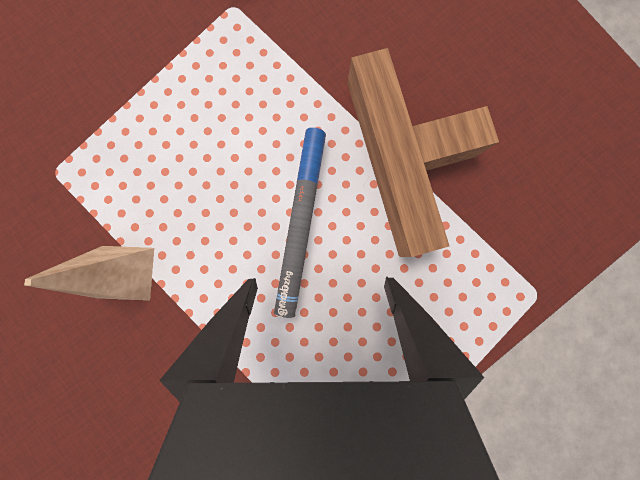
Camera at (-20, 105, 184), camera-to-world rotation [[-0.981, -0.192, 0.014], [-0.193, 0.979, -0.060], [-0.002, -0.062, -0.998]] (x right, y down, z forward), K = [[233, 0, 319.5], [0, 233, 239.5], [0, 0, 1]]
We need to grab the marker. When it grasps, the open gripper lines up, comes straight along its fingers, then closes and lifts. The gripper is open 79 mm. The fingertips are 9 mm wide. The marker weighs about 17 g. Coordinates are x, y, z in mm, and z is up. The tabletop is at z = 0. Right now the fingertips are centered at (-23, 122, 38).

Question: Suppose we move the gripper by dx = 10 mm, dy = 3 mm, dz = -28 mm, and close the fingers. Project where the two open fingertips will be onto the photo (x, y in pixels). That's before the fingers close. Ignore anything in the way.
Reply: (252, 278) and (360, 277)

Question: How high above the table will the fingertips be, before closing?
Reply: 10 mm

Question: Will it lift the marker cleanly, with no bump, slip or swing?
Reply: Yes.
